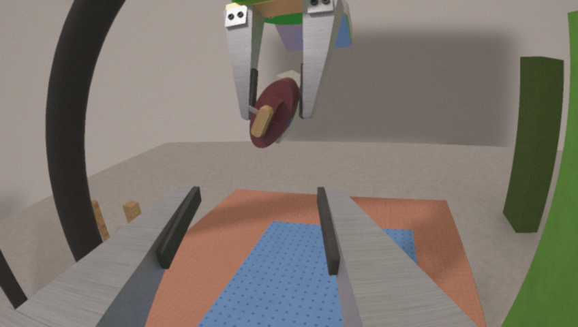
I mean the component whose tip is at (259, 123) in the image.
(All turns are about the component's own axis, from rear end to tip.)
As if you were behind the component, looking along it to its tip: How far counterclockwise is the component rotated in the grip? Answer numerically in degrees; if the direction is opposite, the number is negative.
31
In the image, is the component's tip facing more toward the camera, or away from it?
toward
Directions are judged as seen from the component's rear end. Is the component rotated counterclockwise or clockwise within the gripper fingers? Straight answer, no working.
counterclockwise
